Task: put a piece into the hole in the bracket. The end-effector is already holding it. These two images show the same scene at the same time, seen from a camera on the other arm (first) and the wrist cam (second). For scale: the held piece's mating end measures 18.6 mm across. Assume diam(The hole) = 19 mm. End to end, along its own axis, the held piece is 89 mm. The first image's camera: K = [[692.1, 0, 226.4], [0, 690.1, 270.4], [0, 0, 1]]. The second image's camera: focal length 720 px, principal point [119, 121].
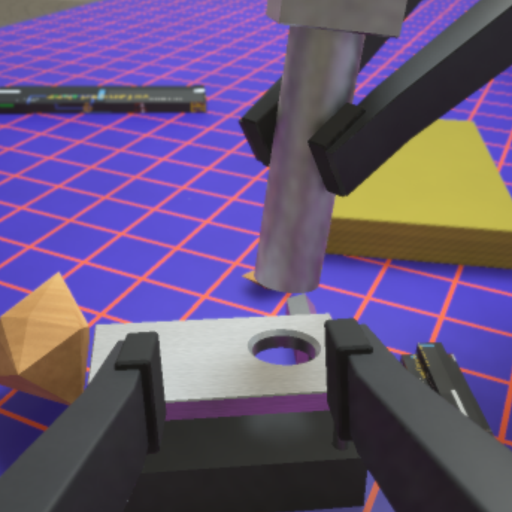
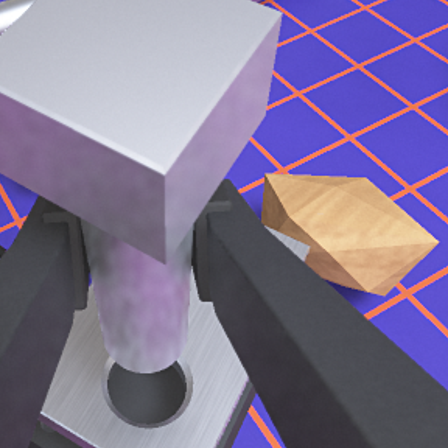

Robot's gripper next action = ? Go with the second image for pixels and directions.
Tilt the piece's back end 3 degrees to the right and 6 degrees further from the camera, pivoting on its tip. Move the piece 1.7 mm to the right and 1.2 mm nearer to the camera. Then guide it straight in.
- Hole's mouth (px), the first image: [284, 346]
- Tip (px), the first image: [286, 279]
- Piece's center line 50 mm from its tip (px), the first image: [315, 100]
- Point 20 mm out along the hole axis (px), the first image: [286, 285]
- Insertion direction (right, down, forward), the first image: [0.00, 0.92, 0.39]
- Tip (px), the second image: [144, 330]
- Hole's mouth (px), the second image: [147, 381]
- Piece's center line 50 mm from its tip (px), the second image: [136, 209]
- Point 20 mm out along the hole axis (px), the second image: [151, 342]
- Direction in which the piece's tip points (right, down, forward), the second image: [0.05, 0.62, 0.78]
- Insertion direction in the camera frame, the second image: [-0.02, 0.69, 0.73]
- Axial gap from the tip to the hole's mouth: 22.8 mm
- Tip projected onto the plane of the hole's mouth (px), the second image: [140, 375]
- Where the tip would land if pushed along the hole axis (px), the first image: [283, 349]
